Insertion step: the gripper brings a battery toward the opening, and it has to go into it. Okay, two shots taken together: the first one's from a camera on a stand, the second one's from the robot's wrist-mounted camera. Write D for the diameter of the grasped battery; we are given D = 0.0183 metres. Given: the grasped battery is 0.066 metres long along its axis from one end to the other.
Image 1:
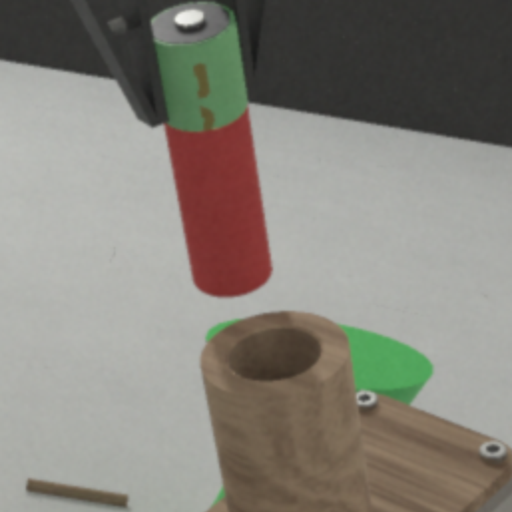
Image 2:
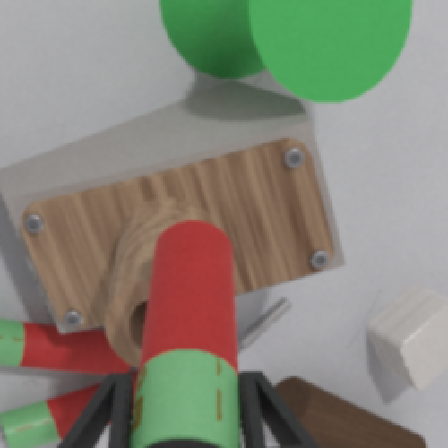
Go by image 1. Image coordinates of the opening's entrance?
[274, 352]
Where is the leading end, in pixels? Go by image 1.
[232, 273]
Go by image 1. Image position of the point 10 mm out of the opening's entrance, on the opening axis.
[267, 313]
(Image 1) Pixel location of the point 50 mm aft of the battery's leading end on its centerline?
[200, 85]
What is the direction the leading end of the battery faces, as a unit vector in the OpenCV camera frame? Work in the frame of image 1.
[0.18, 0.81, 0.56]
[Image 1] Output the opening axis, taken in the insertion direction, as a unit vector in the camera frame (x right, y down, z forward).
[0.19, 0.86, 0.47]
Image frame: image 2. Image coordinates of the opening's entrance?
[167, 328]
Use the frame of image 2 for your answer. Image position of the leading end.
[193, 251]
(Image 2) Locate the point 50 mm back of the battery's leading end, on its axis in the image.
[187, 406]
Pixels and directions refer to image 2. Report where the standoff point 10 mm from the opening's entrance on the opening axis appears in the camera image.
[167, 350]
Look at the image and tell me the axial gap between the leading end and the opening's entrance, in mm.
5.3 mm
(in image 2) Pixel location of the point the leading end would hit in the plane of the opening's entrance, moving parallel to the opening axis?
[193, 241]
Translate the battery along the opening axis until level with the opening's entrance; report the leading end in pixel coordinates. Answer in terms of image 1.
[235, 293]
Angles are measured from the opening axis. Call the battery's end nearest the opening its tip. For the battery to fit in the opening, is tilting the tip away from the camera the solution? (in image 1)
No
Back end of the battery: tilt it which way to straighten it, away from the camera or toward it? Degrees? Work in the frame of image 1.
Away from the camera, 6°
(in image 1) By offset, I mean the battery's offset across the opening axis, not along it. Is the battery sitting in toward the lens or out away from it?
out
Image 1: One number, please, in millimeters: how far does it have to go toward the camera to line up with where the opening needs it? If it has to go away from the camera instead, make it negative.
+26.1 mm
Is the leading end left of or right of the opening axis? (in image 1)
left
